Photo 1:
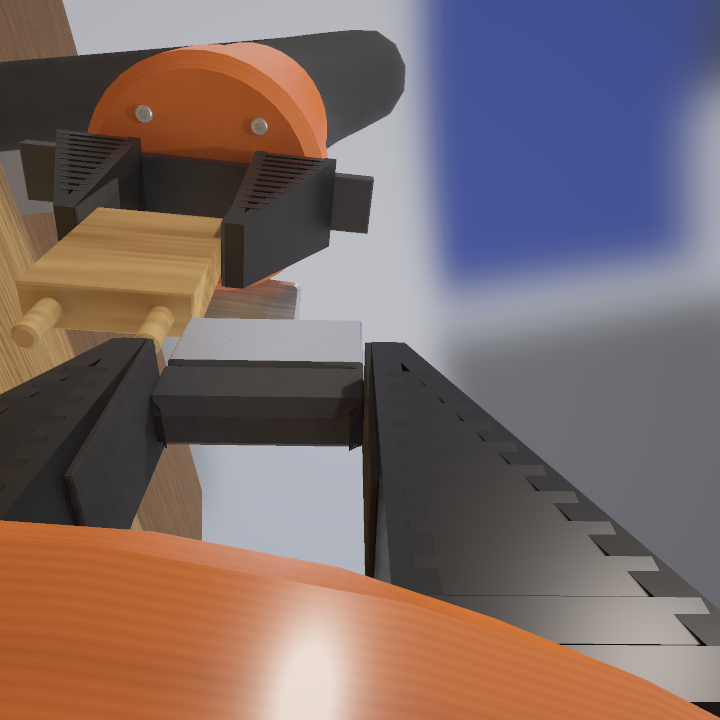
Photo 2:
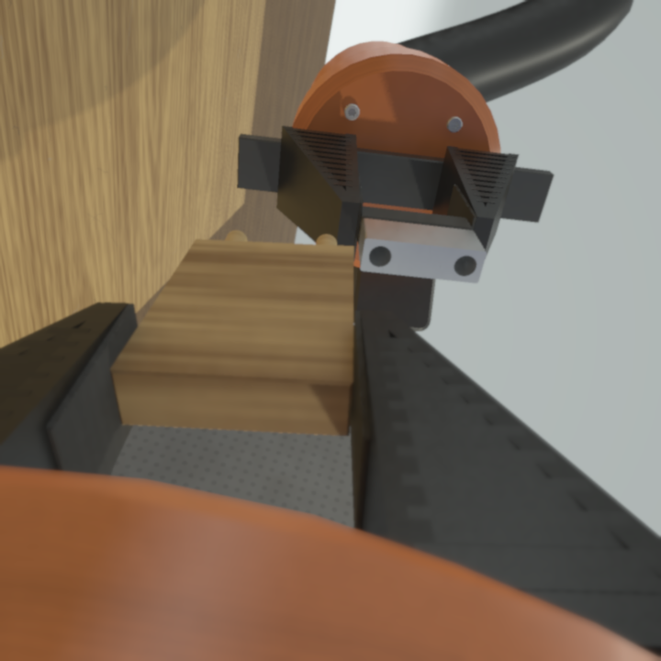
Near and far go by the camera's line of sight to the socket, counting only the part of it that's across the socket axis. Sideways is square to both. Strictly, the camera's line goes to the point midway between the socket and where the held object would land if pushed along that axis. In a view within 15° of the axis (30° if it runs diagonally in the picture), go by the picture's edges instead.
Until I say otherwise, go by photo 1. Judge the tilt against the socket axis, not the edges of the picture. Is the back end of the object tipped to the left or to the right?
left
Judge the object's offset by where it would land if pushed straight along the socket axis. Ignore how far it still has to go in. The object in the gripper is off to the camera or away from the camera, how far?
Away from the camera, 17.6 mm.
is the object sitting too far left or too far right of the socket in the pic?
too far left
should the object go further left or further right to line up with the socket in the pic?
further right
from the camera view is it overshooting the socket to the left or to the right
to the left
